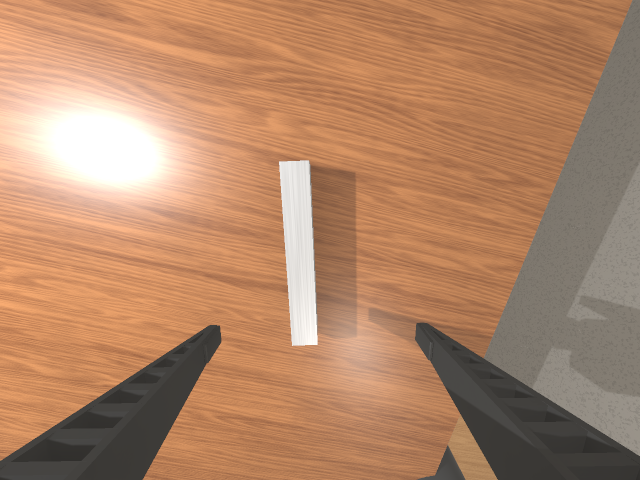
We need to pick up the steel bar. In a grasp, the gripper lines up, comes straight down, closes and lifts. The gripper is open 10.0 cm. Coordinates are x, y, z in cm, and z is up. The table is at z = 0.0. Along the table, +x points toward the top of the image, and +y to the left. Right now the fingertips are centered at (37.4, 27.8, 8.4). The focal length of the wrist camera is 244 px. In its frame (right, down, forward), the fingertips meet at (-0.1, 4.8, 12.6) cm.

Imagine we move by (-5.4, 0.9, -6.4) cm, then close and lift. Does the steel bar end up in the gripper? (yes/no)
no

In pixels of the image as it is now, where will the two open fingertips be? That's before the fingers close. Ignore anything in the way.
(245, 347) and (367, 345)

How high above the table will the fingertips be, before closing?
2.0 cm
